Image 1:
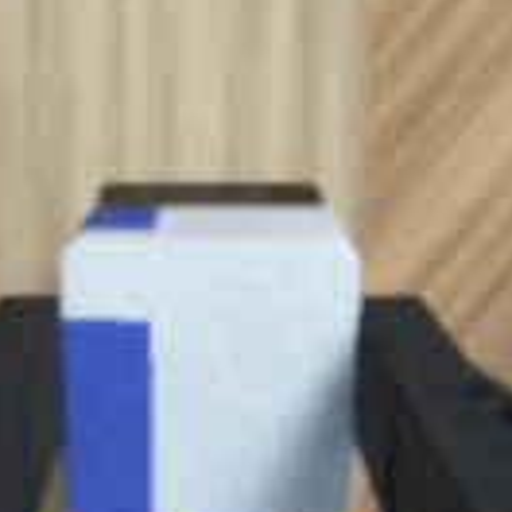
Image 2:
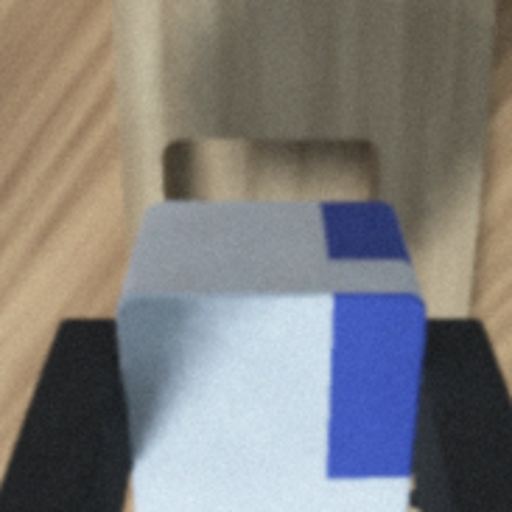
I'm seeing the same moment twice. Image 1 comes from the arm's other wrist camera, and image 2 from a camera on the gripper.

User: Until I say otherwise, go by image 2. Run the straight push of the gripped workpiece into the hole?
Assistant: Yes. It's lined up and straight, so push it straight in.
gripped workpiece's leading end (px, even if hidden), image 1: [210, 331]
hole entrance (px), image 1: [209, 293]
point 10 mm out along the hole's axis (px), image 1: [209, 308]
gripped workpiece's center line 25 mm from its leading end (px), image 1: [209, 383]
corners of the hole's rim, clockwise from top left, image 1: [95, 181], [323, 181], [320, 400], [99, 400]
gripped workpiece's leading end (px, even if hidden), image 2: [270, 313]
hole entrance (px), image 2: [271, 240]
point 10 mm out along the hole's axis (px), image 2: [271, 267]
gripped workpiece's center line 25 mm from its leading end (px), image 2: [271, 416]
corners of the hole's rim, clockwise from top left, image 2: [160, 139], [382, 139], [371, 333], [170, 333]
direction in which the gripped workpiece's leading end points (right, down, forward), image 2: [-0.01, -0.51, 0.86]
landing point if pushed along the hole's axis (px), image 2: [270, 241]
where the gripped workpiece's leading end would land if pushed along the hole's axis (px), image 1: [210, 292]
